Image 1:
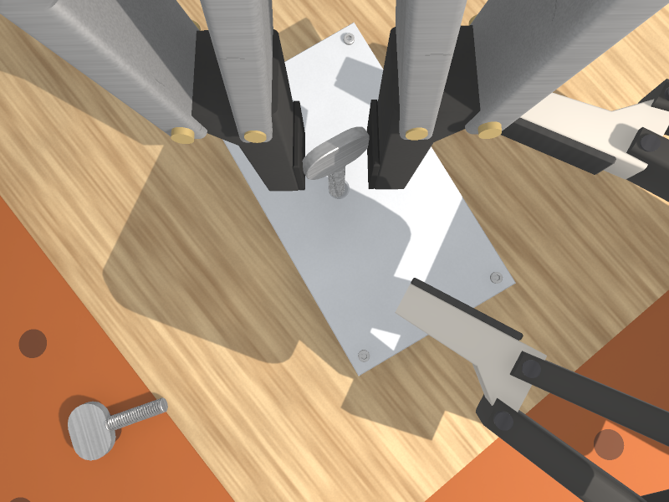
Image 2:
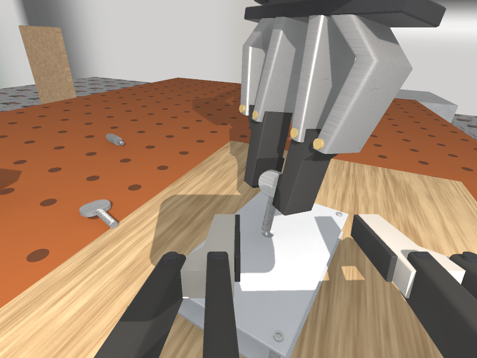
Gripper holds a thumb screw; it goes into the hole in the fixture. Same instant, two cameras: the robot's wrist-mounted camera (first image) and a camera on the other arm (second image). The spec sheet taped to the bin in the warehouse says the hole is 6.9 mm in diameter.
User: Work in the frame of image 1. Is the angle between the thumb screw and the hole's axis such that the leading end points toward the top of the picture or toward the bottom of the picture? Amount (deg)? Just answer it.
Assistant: down, 7 degrees
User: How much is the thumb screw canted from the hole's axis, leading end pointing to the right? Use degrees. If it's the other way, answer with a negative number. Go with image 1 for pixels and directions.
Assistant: -1
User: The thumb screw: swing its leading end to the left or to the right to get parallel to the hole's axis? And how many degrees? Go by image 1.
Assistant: right, 1 degree
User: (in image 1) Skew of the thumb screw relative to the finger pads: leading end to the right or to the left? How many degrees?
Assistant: 0 degrees
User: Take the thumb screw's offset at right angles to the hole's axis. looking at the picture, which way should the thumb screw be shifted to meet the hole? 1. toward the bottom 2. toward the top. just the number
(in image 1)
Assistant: 2
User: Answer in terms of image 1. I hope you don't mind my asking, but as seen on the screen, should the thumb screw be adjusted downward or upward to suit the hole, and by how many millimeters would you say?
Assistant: Upward, 1.2 mm
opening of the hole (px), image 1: (338,188)
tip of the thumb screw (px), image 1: (336,189)
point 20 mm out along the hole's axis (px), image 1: (338,174)
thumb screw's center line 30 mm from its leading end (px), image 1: (336,155)
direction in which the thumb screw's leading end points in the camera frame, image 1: [0.01, 0.19, 0.98]
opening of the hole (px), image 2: (267,233)
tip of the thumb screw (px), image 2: (266,229)
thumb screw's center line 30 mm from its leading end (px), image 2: (276,186)
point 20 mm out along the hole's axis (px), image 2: (271,207)
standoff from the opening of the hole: 3.3 mm
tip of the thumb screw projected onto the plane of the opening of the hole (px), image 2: (265,233)
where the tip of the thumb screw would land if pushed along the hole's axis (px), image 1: (336,191)
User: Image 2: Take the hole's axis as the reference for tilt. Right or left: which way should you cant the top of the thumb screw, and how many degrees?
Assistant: Left, 6 degrees
